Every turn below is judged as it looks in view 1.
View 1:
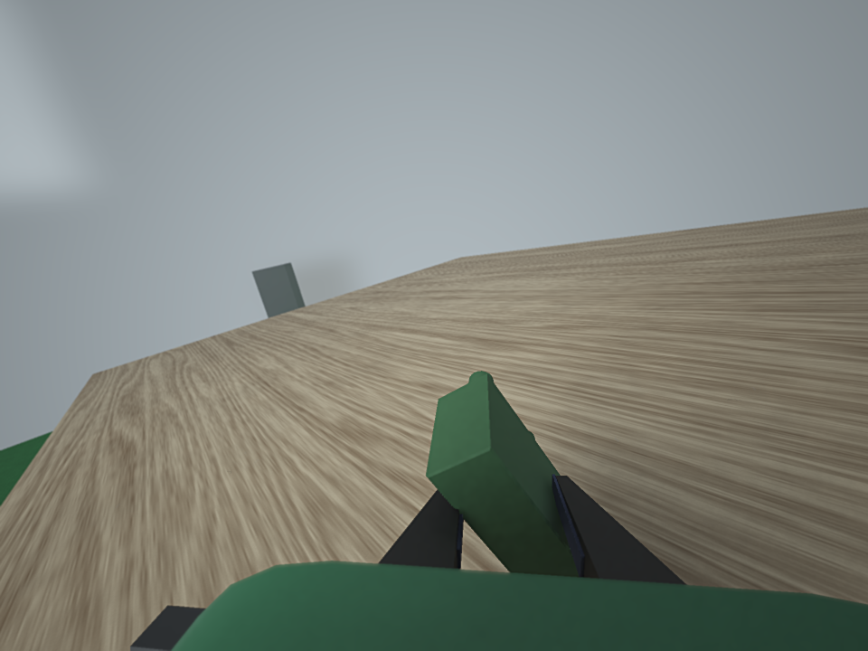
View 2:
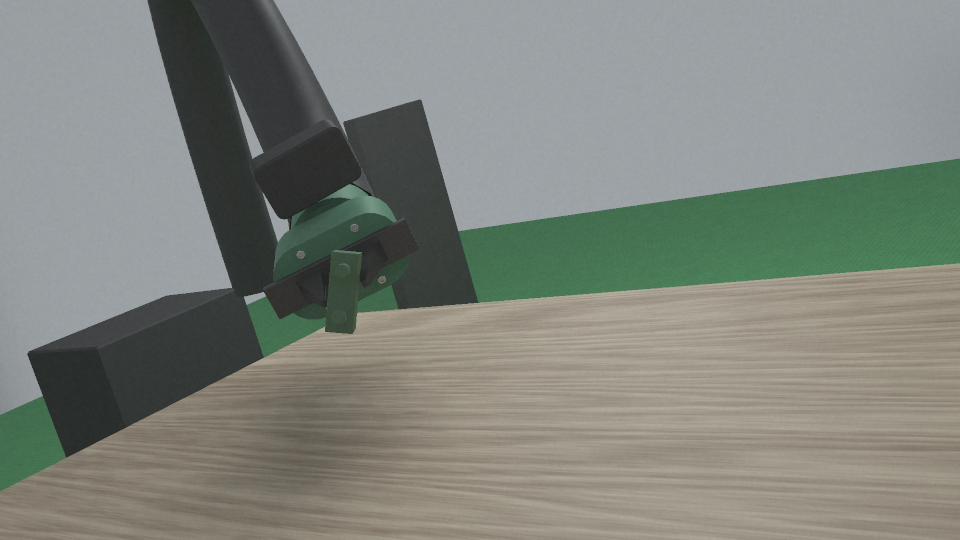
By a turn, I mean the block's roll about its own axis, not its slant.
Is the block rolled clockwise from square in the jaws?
no
